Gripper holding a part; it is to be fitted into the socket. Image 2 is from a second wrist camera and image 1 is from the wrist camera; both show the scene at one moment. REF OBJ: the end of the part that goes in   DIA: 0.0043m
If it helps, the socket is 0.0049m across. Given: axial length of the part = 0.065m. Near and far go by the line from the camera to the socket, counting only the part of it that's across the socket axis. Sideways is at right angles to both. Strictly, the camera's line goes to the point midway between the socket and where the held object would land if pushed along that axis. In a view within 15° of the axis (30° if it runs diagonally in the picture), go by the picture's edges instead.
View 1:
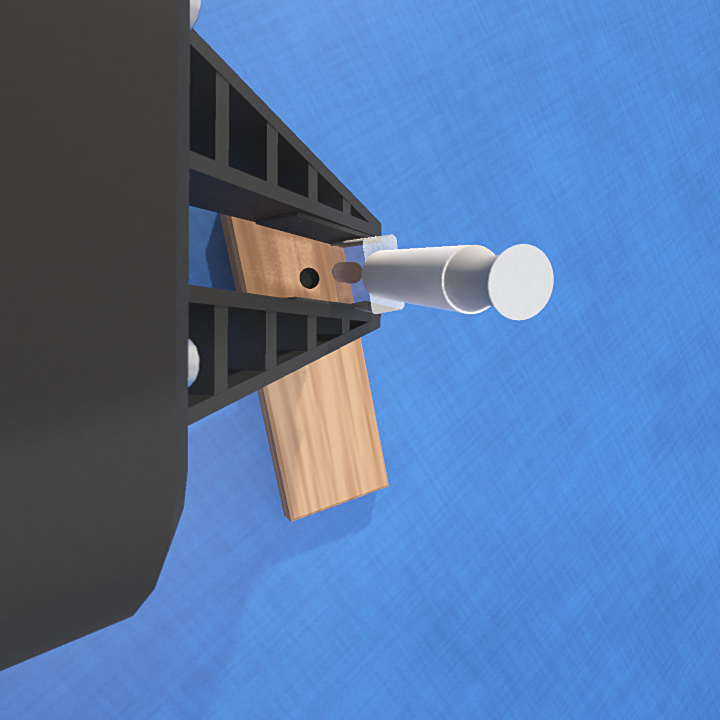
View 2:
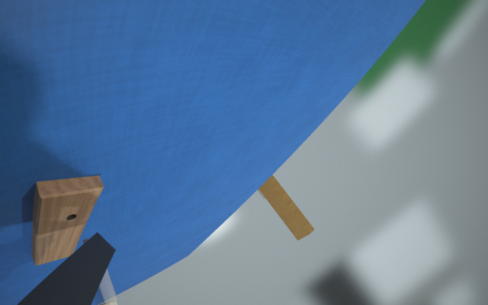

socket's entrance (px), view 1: (309, 278)
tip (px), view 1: (341, 272)
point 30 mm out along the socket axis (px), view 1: (368, 256)
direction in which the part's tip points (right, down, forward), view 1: [-0.31, -0.17, 0.94]
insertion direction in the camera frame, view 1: [-0.43, -0.01, 0.90]
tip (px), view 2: (87, 240)
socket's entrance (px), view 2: (71, 217)
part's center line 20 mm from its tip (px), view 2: (101, 288)
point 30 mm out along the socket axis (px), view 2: (102, 285)
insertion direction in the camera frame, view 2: [-0.58, -0.76, 0.29]
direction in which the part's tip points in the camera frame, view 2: [-0.41, -0.83, 0.37]
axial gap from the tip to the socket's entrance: 0.0109 m
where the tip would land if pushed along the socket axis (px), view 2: (77, 216)
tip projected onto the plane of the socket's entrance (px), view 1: (322, 278)

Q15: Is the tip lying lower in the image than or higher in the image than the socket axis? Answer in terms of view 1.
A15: lower

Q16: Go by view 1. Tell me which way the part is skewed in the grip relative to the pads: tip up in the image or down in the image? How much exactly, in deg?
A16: up, 9°

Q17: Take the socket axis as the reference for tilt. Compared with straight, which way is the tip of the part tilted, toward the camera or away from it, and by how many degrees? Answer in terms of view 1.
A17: Away from the camera, 10°

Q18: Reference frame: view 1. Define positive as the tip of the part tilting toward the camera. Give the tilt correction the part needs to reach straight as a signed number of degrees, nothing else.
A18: 10

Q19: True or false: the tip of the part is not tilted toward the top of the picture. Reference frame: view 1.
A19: False

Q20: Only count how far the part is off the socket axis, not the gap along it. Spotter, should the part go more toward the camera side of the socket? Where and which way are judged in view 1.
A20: Yes

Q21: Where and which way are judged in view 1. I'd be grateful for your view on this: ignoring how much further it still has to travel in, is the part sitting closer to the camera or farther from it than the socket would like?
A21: farther

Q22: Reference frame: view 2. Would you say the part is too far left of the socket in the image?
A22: No

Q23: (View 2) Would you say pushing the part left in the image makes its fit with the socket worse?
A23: No
